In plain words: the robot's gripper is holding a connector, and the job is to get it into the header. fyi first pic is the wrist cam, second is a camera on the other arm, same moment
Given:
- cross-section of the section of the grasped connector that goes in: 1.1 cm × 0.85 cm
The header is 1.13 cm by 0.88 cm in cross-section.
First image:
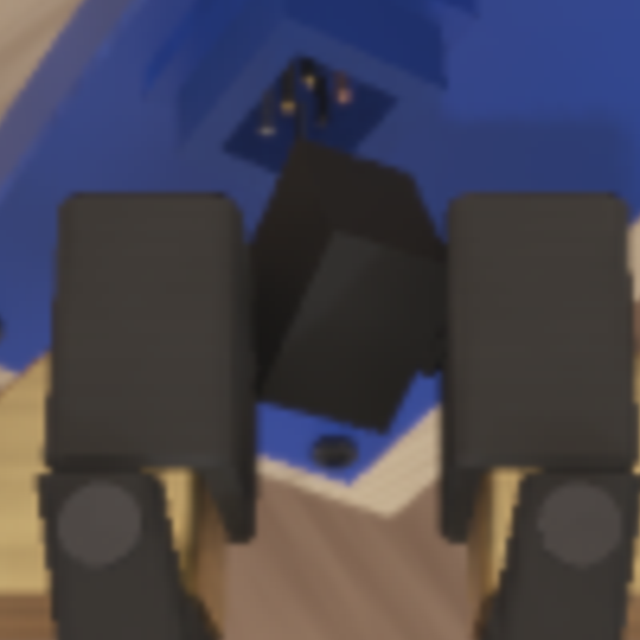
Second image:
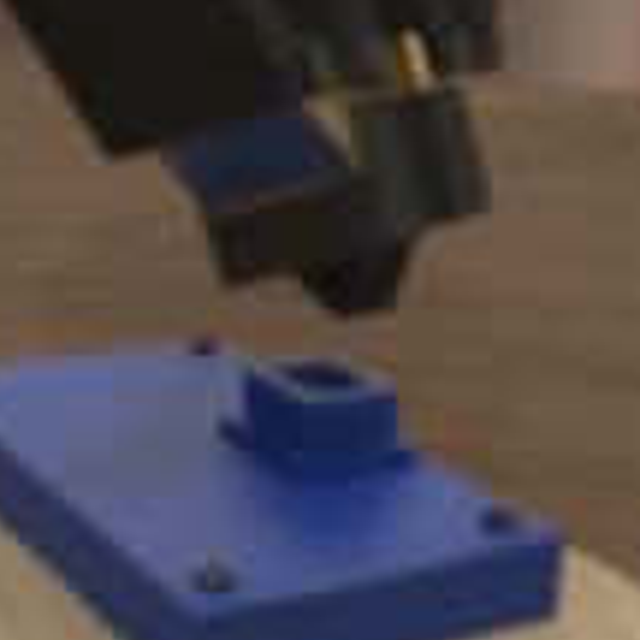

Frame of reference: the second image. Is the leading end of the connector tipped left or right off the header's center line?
left
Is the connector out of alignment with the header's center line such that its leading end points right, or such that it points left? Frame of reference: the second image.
left
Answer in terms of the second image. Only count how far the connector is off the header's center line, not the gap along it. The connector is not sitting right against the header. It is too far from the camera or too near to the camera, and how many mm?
Too near to the camera, by 1.7 mm.
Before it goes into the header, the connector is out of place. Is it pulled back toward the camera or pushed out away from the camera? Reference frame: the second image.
Pulled back
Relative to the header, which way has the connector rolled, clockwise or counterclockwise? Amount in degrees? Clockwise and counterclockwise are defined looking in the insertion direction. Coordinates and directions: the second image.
counterclockwise, 7°
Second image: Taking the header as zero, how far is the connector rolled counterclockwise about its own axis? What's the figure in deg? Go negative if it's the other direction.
7
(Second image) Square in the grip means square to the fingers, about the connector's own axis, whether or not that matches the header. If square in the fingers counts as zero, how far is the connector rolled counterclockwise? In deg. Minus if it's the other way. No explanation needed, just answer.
-24
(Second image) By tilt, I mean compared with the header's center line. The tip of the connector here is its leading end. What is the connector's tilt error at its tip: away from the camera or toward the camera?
The tip is off by 16° away from the camera.
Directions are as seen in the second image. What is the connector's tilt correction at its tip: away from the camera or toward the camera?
The tip needs 16° toward the camera.
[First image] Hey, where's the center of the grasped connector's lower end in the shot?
[321, 221]
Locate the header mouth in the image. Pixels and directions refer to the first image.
[308, 124]
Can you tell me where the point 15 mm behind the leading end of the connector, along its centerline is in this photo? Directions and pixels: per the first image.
[361, 335]
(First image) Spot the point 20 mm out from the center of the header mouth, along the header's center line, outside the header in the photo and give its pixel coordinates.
[312, 336]
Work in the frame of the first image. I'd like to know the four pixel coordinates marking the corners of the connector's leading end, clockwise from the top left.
[295, 134], [410, 170], [346, 304], [234, 272]
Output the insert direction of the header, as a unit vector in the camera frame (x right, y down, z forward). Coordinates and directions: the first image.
[-0.04, -0.75, 0.66]
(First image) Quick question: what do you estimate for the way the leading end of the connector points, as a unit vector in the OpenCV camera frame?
[-0.19, -0.48, 0.86]
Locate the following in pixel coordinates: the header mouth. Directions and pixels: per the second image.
[320, 377]
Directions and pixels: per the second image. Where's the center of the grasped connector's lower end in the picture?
[338, 292]
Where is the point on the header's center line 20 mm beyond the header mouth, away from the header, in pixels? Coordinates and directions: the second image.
[328, 224]
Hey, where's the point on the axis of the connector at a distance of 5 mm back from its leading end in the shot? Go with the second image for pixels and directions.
[350, 259]
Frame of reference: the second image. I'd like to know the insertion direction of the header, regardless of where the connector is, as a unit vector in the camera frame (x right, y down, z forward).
[-0.04, 0.94, 0.33]
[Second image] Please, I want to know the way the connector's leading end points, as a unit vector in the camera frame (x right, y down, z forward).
[-0.26, 0.78, 0.57]
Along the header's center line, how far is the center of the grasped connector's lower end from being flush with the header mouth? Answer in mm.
11.8 mm
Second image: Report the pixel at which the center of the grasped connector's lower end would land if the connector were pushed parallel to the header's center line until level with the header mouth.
[333, 382]
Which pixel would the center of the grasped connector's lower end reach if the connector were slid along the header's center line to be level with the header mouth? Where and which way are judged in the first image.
[319, 102]
